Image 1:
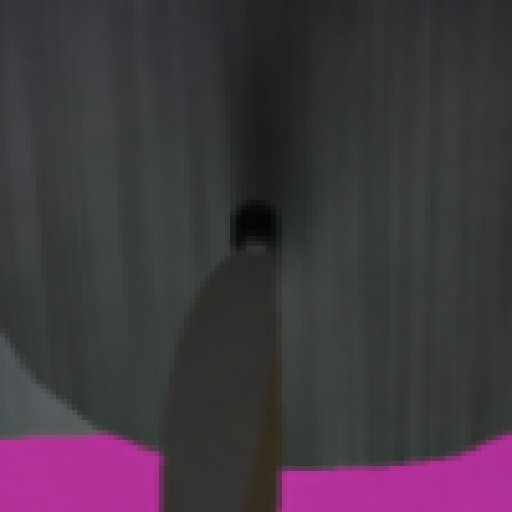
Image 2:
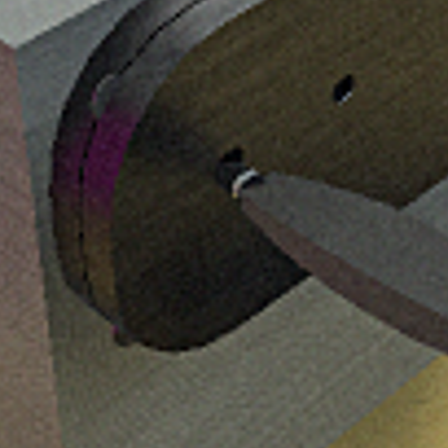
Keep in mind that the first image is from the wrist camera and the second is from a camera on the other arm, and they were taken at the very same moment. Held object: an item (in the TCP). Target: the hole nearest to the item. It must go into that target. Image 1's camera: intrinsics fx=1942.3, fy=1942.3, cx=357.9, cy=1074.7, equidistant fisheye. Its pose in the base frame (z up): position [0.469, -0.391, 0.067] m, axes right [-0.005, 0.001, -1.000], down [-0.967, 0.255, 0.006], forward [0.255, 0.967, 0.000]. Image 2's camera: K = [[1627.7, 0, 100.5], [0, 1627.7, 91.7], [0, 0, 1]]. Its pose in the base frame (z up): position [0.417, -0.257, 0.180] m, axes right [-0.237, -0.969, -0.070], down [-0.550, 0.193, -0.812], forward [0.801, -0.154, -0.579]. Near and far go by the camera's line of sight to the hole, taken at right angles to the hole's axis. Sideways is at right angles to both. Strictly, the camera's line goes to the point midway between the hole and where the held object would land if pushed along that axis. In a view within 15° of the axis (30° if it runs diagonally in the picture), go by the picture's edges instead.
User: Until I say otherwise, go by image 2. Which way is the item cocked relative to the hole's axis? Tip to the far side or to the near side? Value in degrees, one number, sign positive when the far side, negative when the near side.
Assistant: 1

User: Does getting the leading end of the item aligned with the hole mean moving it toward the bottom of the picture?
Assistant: no

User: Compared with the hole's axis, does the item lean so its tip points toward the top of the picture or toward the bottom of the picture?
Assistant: down

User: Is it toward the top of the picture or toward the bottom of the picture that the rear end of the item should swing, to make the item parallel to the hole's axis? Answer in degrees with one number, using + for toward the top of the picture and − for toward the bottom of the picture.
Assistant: -2
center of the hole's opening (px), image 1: (255, 231)
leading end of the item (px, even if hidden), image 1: (260, 254)
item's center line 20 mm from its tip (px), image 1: (236, 393)
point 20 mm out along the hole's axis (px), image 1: (240, 370)
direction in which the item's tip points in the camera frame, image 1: [0.02, -0.72, 0.69]
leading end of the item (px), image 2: (222, 171)
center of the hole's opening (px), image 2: (231, 161)
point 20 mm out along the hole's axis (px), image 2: (376, 247)
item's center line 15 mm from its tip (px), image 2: (330, 230)
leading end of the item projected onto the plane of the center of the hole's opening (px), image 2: (220, 170)
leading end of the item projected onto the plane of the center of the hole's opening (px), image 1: (260, 253)

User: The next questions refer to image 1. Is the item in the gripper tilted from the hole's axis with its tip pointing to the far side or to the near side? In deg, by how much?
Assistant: 1° to the far side
